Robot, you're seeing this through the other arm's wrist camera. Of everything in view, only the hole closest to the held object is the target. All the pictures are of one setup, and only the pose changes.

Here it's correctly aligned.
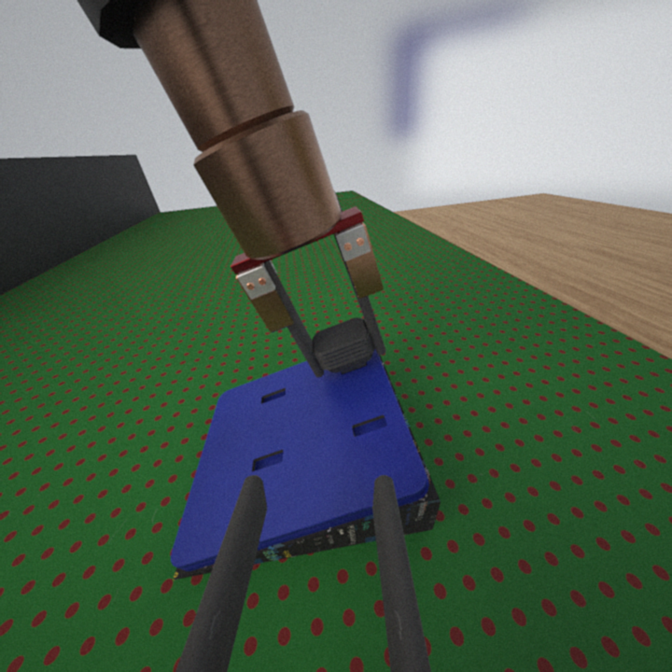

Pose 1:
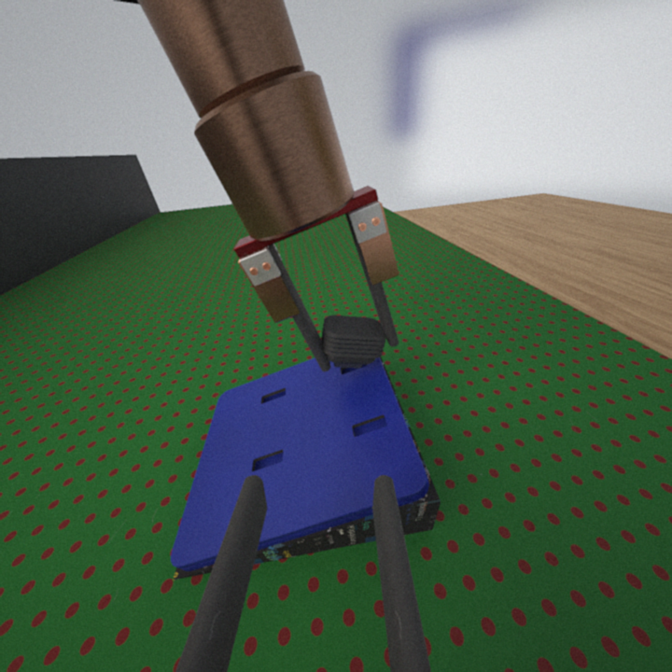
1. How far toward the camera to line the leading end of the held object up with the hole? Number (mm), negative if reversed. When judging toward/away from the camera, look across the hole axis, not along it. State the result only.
-6.8
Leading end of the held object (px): (347, 364)
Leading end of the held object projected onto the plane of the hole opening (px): (351, 373)
